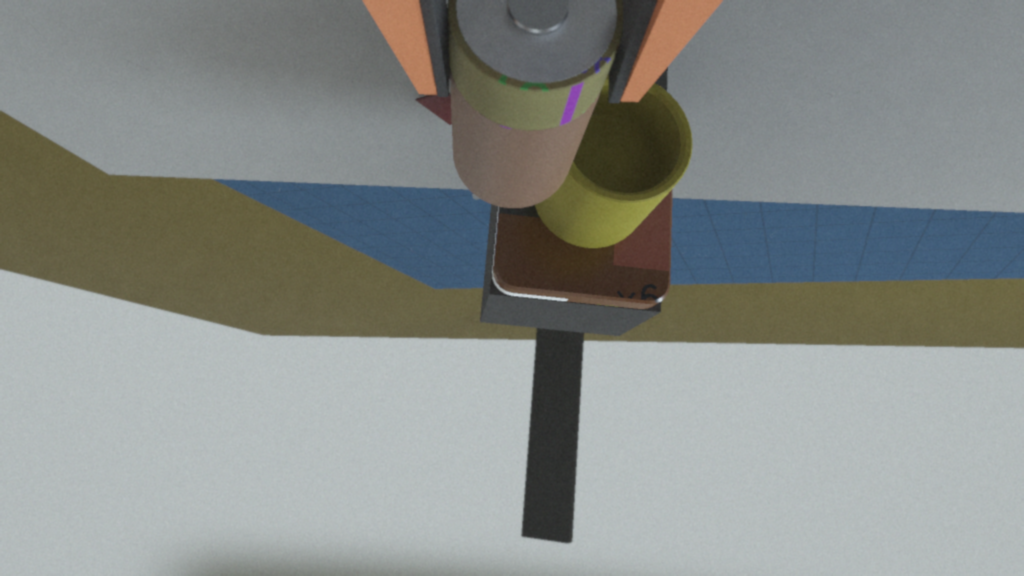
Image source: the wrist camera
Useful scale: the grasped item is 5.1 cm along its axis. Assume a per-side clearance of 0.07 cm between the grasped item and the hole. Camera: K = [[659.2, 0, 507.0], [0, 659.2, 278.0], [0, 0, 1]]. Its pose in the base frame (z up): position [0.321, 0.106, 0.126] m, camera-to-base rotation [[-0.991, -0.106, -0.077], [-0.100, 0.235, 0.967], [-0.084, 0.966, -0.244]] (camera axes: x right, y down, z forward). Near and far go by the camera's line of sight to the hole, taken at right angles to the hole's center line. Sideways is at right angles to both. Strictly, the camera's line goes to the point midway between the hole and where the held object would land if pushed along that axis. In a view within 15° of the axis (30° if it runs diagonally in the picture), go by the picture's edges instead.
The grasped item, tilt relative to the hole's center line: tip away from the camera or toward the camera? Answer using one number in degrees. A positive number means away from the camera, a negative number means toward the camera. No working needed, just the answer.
1
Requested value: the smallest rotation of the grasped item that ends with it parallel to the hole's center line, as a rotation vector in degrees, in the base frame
[1, 0, -2]
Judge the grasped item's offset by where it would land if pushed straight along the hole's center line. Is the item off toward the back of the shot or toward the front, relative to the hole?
Toward the front
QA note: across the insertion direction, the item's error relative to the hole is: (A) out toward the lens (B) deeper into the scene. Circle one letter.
A
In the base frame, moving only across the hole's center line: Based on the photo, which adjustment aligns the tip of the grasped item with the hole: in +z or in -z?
-z
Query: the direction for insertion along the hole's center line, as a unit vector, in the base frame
[0.00, 1.00, 0.00]
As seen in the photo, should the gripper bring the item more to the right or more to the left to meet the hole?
It should bring it more to the right.
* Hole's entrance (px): (624, 135)
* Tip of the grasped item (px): (512, 152)
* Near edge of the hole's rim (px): (603, 185)
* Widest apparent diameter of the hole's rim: 119 px
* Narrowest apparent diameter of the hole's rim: 106 px
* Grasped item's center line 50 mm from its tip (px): (537, 9)
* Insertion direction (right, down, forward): [-0.10, 0.24, 0.97]
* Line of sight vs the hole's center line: 30°
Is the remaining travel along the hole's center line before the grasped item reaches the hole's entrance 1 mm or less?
No
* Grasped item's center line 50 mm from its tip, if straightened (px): (548, 8)
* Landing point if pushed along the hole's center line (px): (510, 159)
